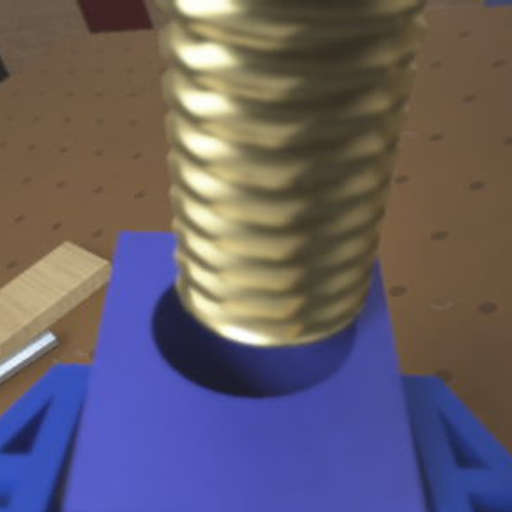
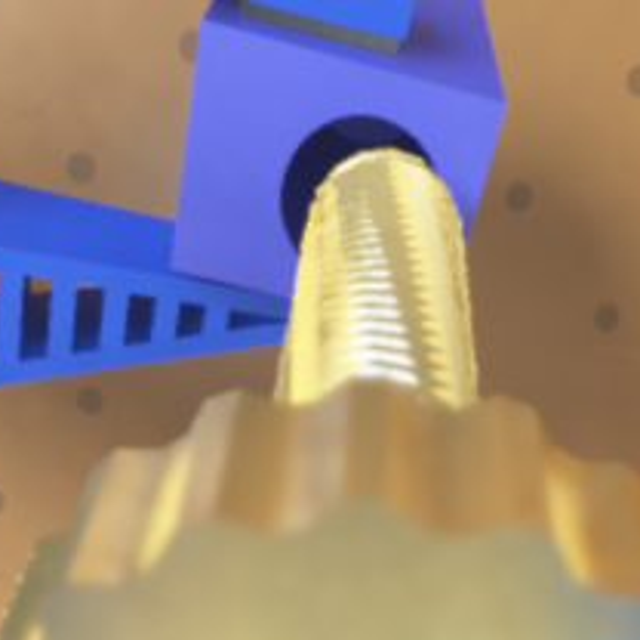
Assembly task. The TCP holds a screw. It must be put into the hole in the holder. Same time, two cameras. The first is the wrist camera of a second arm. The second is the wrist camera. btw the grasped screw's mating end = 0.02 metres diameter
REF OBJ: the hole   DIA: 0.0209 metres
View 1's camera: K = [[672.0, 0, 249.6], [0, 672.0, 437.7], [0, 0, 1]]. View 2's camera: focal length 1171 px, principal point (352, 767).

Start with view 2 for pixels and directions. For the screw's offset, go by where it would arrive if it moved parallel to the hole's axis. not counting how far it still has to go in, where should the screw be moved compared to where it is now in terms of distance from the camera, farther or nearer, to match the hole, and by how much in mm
nearer, 2.5 mm

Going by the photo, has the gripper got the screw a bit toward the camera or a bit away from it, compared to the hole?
A bit away from the camera, 2.5 mm.

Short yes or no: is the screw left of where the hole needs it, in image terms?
No

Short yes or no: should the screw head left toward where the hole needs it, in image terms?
Yes

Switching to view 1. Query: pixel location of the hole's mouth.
(254, 321)

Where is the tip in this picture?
(273, 285)

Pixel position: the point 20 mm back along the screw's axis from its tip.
(287, 86)

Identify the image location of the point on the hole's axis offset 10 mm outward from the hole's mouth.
(257, 237)

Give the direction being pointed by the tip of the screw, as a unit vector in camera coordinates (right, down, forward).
[-0.03, 0.61, 0.79]

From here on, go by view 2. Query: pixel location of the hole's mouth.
(360, 204)

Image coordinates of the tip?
(383, 231)

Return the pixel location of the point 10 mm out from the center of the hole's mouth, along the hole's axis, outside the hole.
(358, 231)

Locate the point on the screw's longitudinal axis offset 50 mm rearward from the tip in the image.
(376, 406)

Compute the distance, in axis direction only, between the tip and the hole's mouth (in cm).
0.16 cm

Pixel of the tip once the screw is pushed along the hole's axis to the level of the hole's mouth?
(384, 226)

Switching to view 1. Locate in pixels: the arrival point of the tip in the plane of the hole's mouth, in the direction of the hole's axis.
(272, 298)
